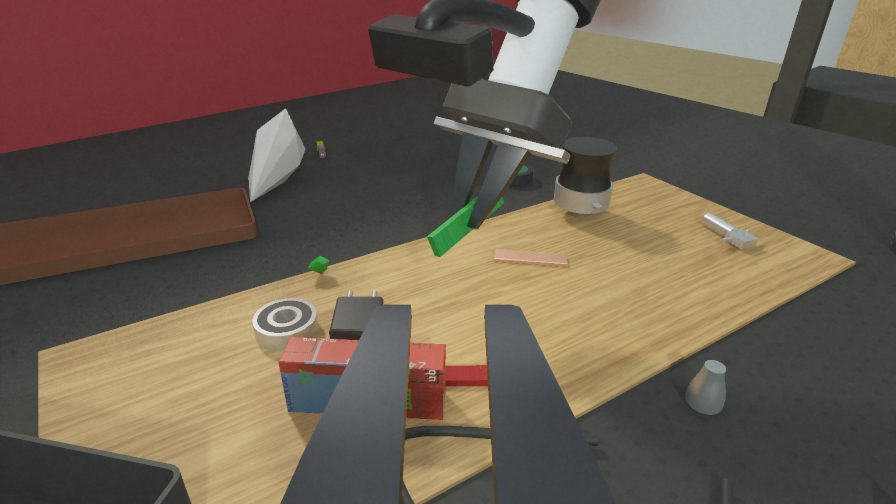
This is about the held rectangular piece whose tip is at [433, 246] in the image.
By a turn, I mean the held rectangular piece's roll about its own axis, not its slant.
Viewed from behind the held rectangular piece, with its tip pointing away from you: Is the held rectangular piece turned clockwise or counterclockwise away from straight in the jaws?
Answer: Clockwise
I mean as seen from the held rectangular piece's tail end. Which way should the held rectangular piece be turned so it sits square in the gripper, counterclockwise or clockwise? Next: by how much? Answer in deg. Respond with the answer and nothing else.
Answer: Counterclockwise, 18°
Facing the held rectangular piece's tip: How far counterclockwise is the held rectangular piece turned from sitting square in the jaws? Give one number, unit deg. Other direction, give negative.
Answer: +18
